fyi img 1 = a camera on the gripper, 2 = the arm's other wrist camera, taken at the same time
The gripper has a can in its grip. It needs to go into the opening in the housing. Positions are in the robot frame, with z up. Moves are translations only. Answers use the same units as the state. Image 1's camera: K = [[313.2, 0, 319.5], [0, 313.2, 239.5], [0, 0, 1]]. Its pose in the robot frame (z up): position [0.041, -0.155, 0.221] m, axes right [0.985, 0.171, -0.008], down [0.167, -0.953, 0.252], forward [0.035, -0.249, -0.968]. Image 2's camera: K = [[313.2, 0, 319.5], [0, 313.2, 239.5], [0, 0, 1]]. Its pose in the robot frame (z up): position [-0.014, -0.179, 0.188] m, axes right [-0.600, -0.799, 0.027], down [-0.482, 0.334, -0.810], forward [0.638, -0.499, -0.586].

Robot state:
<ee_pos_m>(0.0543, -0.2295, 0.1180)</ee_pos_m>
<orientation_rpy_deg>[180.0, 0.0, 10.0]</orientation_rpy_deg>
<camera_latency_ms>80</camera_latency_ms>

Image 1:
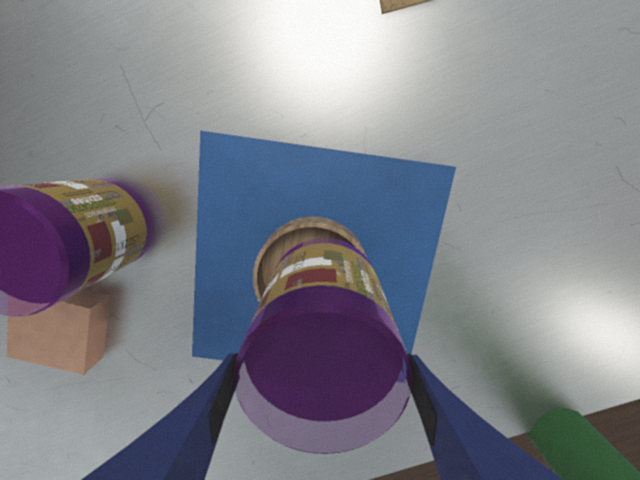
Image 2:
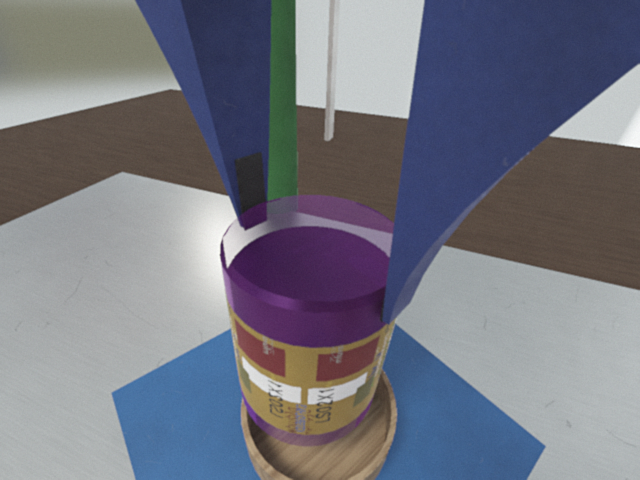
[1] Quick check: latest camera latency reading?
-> 80 ms
